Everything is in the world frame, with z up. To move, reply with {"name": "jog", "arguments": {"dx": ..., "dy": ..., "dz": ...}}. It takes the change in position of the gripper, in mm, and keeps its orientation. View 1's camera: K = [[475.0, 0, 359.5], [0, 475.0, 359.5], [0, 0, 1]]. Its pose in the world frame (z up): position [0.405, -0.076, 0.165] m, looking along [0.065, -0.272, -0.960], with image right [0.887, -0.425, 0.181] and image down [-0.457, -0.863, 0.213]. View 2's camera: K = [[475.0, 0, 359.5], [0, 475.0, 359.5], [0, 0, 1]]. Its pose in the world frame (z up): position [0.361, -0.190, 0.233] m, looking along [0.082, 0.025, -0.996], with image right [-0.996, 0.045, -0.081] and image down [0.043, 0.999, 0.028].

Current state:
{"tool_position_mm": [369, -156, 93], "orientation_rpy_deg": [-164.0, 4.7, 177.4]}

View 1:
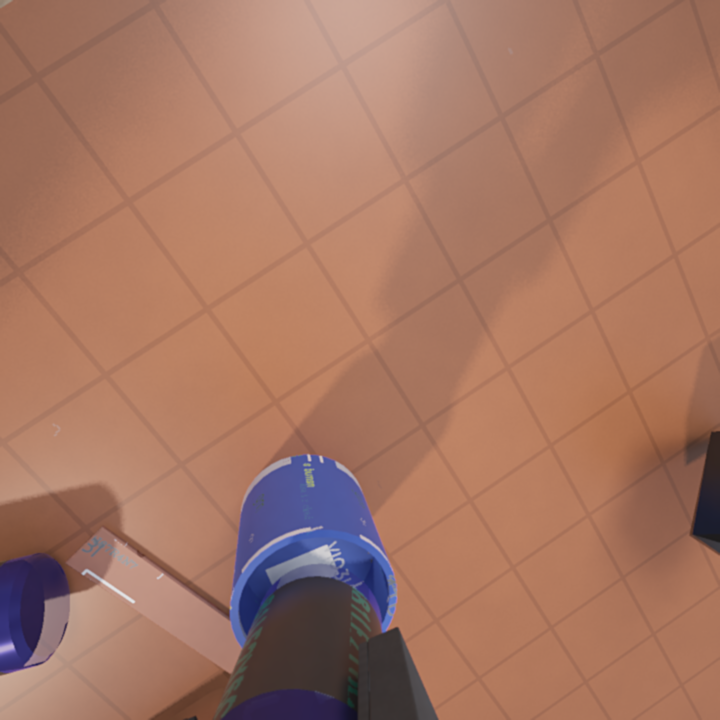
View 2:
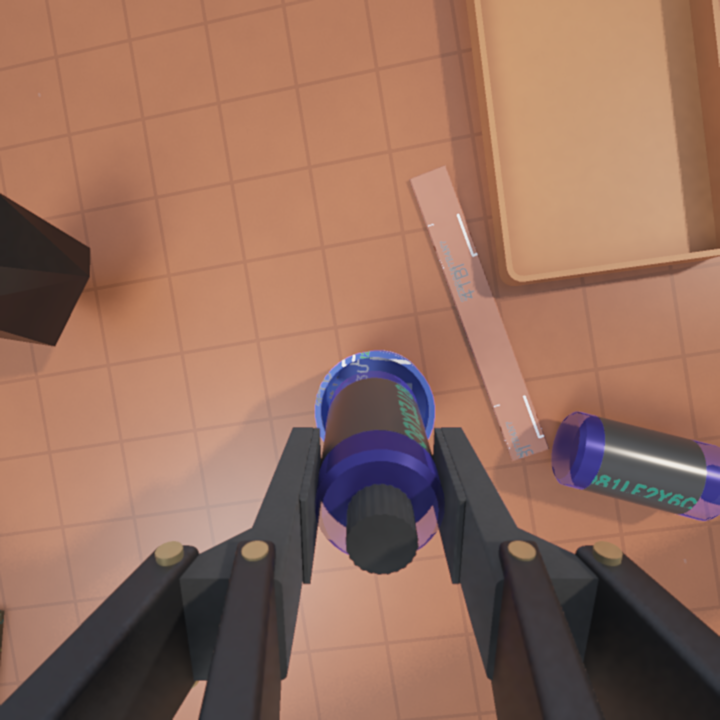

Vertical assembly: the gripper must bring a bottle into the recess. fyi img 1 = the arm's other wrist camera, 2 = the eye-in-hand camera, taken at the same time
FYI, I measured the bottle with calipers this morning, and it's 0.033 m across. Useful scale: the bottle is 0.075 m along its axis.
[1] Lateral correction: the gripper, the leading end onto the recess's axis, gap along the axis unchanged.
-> {"name": "jog", "arguments": {"dx": 0, "dy": 1, "dz": 0}}
